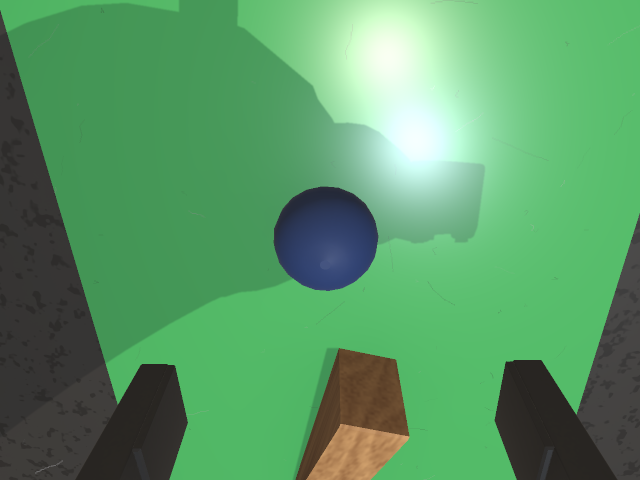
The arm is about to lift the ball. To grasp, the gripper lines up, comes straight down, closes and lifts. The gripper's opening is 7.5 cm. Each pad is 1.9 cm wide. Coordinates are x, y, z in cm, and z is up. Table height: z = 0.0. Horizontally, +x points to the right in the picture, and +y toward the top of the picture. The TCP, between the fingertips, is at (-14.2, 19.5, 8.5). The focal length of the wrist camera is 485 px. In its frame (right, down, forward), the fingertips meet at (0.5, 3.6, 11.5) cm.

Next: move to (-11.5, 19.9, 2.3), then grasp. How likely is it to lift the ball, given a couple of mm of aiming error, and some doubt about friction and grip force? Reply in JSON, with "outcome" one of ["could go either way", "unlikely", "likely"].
{"outcome": "unlikely"}
